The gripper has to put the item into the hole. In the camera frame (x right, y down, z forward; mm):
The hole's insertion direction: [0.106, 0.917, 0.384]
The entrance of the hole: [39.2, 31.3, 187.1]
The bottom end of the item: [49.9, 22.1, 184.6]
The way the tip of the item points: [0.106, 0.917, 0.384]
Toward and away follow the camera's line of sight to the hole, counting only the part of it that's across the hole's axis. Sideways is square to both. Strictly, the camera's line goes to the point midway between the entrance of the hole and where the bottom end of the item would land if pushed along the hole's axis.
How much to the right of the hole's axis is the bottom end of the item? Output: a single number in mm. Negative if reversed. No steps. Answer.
11.1
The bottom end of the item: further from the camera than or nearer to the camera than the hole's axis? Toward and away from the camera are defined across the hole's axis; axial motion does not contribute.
Further
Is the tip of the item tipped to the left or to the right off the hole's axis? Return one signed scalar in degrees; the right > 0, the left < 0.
0
